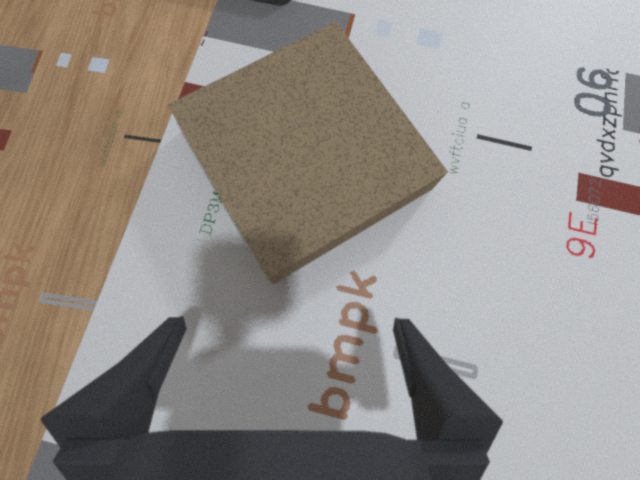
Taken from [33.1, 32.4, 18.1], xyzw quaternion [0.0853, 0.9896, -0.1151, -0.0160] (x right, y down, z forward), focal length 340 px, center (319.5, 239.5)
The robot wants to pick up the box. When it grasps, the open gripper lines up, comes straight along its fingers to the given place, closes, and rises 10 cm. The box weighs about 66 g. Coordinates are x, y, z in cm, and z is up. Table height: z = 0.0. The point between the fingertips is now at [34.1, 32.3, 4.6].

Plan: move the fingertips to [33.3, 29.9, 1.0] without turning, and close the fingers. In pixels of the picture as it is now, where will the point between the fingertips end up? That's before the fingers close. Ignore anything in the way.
[302, 271]

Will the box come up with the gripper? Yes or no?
No
